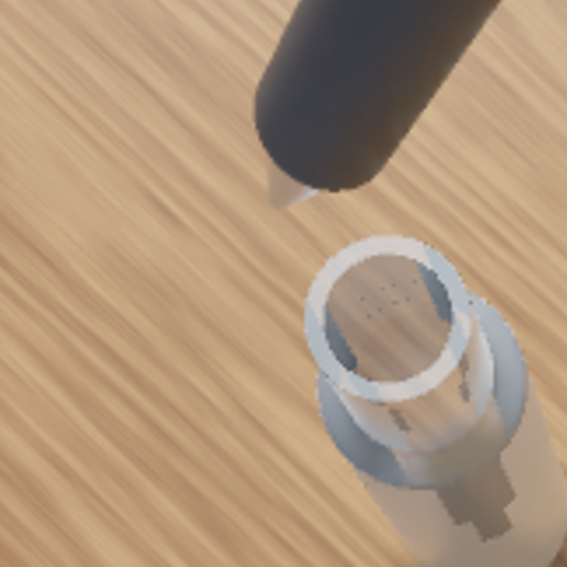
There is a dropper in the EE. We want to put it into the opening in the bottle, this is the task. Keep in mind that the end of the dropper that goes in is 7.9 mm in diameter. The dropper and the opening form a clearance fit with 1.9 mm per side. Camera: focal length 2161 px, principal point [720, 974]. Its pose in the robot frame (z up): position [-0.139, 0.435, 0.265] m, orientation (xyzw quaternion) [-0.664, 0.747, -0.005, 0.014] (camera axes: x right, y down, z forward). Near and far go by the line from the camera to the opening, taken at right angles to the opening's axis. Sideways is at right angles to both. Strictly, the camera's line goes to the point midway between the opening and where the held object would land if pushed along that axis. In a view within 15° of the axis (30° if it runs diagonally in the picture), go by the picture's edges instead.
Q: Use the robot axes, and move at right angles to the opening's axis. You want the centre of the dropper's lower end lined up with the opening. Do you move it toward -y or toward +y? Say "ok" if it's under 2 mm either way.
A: -y
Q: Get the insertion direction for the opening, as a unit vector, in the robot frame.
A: [0.00, 0.00, -1.00]
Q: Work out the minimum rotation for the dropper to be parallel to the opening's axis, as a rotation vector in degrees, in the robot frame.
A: [-23, 5, 0]
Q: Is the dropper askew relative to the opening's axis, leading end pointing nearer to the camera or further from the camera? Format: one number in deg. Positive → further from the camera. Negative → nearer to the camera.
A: 13
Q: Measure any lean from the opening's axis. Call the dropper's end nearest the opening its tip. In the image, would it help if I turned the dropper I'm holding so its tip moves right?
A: Yes
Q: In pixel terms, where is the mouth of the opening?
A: [387, 318]
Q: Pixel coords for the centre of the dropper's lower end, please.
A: [278, 199]
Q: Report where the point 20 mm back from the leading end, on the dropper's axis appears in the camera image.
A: [334, 104]
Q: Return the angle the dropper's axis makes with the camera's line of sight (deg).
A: 22
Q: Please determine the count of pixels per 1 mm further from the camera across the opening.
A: 10.9
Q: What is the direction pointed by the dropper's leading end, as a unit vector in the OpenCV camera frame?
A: [-0.38, -0.01, 0.92]
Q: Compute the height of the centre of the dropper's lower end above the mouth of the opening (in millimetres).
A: 30.9
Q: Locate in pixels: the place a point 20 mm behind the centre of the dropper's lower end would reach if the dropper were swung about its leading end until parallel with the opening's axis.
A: [212, 84]
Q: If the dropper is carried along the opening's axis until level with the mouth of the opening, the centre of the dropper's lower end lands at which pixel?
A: [352, 330]
